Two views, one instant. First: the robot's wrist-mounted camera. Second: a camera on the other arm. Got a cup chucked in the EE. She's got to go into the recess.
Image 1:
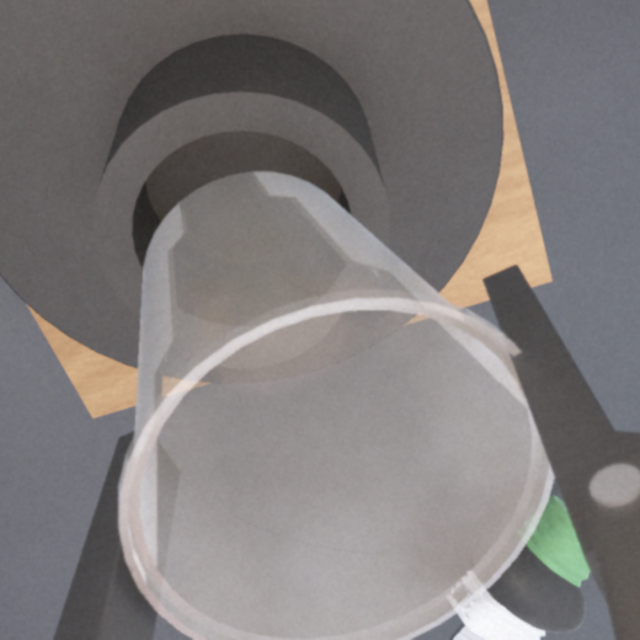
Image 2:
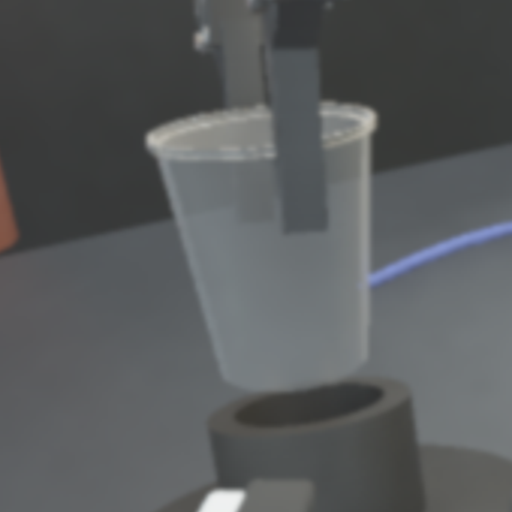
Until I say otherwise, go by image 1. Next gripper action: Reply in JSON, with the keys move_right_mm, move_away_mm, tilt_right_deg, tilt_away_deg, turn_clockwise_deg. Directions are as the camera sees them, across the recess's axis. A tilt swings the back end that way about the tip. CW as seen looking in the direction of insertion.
{"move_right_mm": -2.0, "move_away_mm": -1.4, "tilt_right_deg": -11, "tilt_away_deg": 5, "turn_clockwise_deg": 0}
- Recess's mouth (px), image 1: x=242, y=234
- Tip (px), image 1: x=253, y=276
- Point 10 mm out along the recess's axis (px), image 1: x=242, y=261
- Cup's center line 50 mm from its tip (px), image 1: x=324, y=444
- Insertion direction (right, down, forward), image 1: [-0.03, -0.53, 0.84]
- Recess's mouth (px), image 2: x=309, y=403
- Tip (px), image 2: x=295, y=360
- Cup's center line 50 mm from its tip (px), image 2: x=269, y=171
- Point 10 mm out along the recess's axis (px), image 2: x=304, y=367
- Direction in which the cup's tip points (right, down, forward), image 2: [0.07, 0.92, 0.38]
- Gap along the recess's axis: 0.0126 m
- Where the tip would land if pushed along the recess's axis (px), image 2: x=302, y=406
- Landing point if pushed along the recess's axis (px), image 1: x=253, y=241
